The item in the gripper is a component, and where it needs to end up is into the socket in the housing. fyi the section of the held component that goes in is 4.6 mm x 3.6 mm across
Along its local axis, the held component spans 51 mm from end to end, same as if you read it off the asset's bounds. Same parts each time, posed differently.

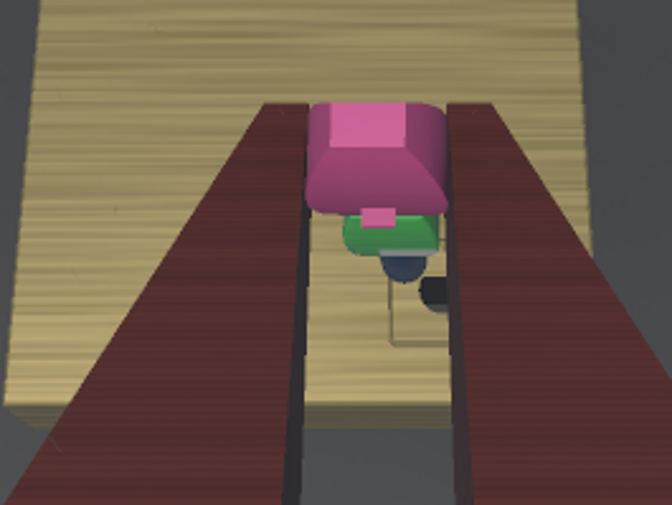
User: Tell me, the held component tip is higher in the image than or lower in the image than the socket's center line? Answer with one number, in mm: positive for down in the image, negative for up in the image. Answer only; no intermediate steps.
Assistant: -1.2
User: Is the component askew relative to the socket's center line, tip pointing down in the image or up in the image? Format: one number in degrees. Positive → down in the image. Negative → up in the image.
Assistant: -3
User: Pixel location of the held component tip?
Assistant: [404, 261]
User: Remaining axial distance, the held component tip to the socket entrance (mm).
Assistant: Can't tell exactly when looking along the axis: roughly 0 to 18 mm. A look from the side would help.

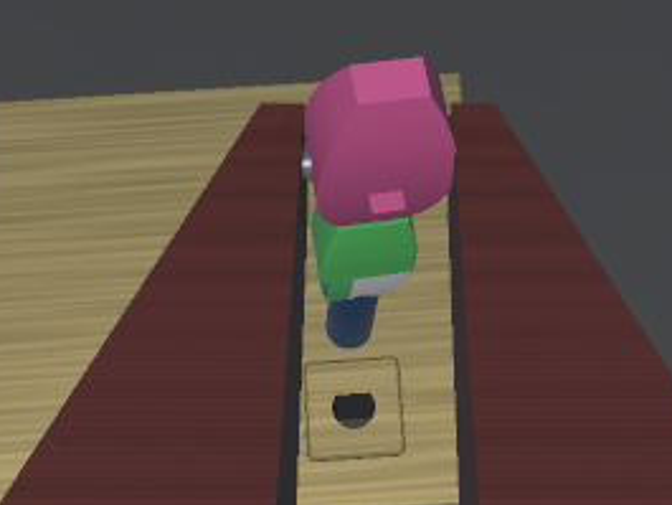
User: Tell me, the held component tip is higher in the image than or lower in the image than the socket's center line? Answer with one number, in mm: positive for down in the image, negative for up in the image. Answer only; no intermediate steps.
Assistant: -1.4
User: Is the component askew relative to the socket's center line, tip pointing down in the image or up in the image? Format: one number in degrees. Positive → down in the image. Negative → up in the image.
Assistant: 5
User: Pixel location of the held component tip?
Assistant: [348, 327]
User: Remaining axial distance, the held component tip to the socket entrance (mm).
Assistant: Can't tell exactly when looking along the axis: roughly 21 to 40 mm. A look from the side would help.
